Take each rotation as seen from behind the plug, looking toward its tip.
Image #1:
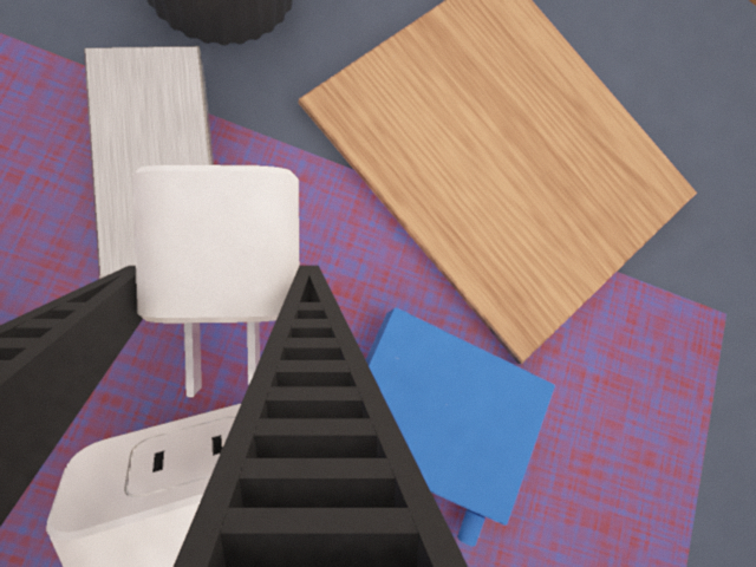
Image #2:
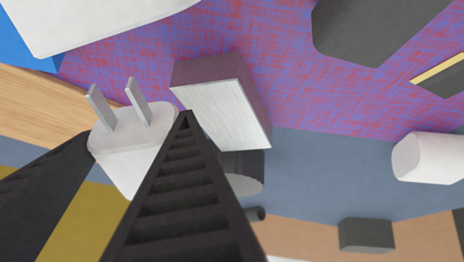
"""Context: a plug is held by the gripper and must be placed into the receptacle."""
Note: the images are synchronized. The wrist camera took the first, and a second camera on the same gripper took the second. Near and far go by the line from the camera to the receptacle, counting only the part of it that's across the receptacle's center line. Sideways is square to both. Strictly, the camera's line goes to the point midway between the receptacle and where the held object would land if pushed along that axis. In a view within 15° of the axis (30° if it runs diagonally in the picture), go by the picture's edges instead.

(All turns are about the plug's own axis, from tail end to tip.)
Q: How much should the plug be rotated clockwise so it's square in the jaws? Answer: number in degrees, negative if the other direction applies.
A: +4
